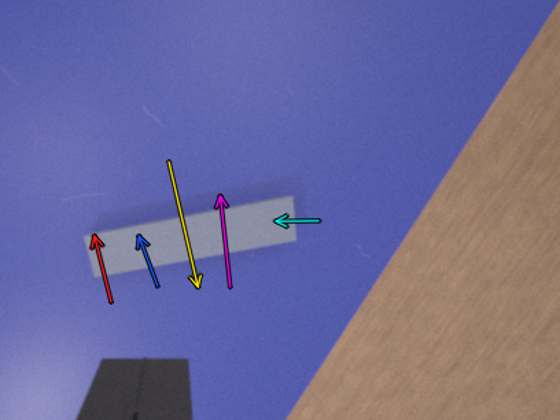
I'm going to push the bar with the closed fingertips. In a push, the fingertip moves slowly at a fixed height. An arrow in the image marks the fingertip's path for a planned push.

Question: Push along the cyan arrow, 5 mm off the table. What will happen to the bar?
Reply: It slides along with almost no turn.
